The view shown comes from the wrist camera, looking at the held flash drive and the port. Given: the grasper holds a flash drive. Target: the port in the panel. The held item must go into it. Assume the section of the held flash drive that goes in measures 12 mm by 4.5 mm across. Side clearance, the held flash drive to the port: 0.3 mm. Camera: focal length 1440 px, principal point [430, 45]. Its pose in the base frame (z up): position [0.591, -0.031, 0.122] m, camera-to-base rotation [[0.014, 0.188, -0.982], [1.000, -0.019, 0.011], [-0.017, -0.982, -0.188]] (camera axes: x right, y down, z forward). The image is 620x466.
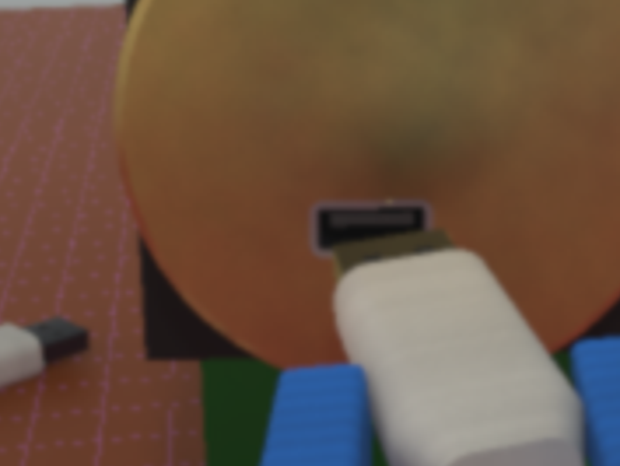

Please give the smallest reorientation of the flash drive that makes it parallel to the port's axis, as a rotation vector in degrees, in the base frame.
[0, -1, -11]
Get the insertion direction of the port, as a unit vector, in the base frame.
[-1.00, 0.00, 0.00]
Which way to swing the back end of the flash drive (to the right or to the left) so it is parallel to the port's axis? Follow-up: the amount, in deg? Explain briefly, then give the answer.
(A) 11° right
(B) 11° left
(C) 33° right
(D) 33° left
Tip at [390, 256]
30 mm back along its center line: [453, 375]
If it were straight, that would be at [385, 374]
The difference has a component of 68.6 px to the right
At about 11.79 px/mm, that's 68.6 / 11.79 = 5.8 mm
Its back end leans asin(5.8 / 30) = 11° that way, so its tip points to the left
Answer: B
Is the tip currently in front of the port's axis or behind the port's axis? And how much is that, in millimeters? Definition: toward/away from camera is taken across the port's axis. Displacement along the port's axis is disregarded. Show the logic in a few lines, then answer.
Tip at [390, 256], port at [371, 228]
Gap along the axis ≈ 15.8 mm
Pushed straight in, it lands at [392, 211]
Its miss has a component of 18.8 px toward the viewer
Scale that way ≈ 8.29 px/mm
Offset = 18.8 / 8.29 = 2.3 mm
Answer: in front, 2.3 mm
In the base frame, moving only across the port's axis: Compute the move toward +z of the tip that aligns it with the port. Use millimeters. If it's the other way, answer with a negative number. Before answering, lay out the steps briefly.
Move to the right ≈ -2.2 mm, along [0.00, 1.00, -0.08]
Move away from the viewer ≈ 2.3 mm, along [0.00, -0.08, -1.00]
z: -2.2 × -0.08 + 2.3 × -1.0 = -2.1 mm
Answer: -2.1
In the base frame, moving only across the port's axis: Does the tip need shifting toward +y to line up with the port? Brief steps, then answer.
Move to the right ≈ -2.2 mm, along [0.00, 1.00, -0.08]
Move away from the viewer ≈ 2.3 mm, along [0.00, -0.08, -1.00]
y: -2.2 × 1.0 + 2.3 × -0.08 = -2.4 mm
Answer: no
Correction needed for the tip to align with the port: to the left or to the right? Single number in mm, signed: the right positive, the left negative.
-2.2
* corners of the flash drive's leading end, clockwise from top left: [331, 245], [443, 226], [447, 267], [336, 285]
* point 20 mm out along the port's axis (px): [366, 289]
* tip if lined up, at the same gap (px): [367, 275]
